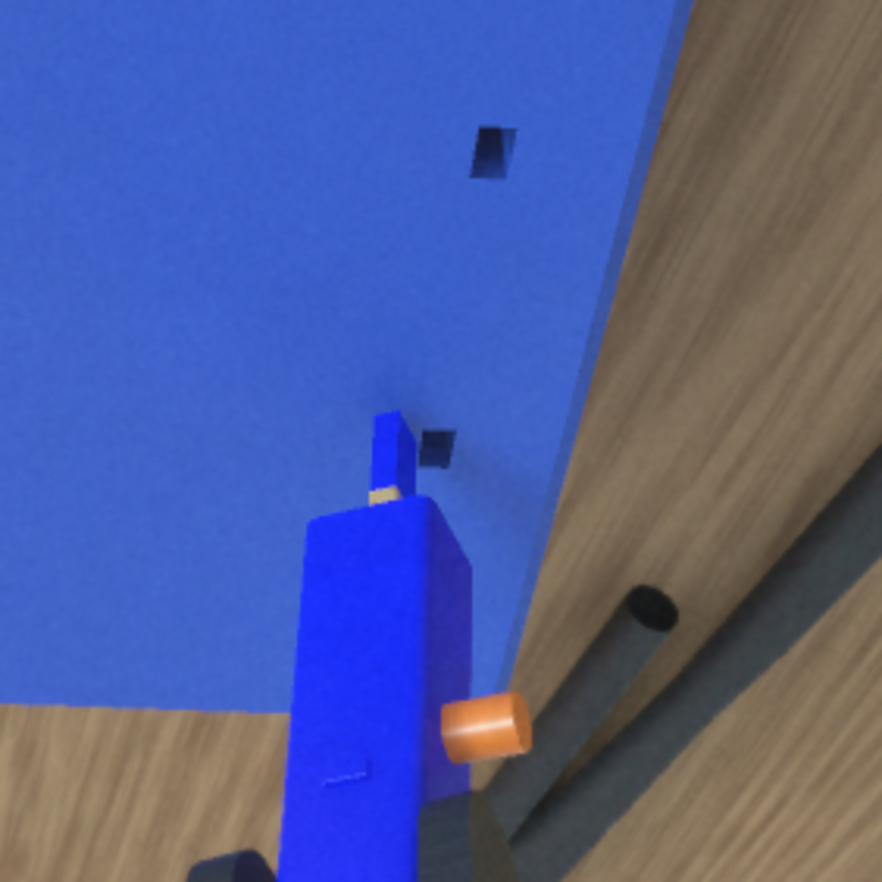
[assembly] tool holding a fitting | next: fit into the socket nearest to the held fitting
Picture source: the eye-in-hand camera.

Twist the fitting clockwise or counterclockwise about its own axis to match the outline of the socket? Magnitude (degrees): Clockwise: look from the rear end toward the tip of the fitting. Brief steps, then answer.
Across its tip, its midline runs from (383, 431) to (408, 425)
Matched to the socket, that would run from (382, 427) to (409, 429)
So it's rolled about 28° counterclockwise
Answer: 28° clockwise

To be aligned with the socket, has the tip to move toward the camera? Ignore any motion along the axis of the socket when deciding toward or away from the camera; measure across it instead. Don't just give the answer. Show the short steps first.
Tip at (395, 428), socket at (436, 449)
Gap along the axis ≈ 0.9 mm
Pushed straight in, it lands at (395, 419)
Its miss has a component of 32.3 px toward the camera
Scale that way ≈ 9.35 px/mm
Offset = 32.3 / 9.35 = 3.5 mm
Answer: no

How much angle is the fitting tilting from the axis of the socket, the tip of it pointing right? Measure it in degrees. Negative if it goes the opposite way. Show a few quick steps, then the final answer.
Tip at (395, 428)
30 mm back along its center line: (379, 787)
If it were straight, that would be at (415, 789)
The difference has a component of 35.8 px left
At about 16.38 px/mm, that's 35.8 / 16.38 = 2.2 mm
Its rear end leans asin(2.2 / 30) = 4° that way, so its tip points right
Answer: +4

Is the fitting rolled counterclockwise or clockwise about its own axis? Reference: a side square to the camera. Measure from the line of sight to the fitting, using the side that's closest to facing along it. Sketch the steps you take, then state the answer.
Across its tip, its midline runs from (383, 431) to (408, 425)
Square to the camera, that would run from (382, 427) to (409, 429)
So it's rolled about 23° counterclockwise
Answer: counterclockwise

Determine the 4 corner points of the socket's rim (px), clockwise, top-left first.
(423, 429), (456, 430), (448, 468), (416, 467)

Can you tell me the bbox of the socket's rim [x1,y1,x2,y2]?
[416, 429, 456, 468]

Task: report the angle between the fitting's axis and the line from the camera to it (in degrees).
47
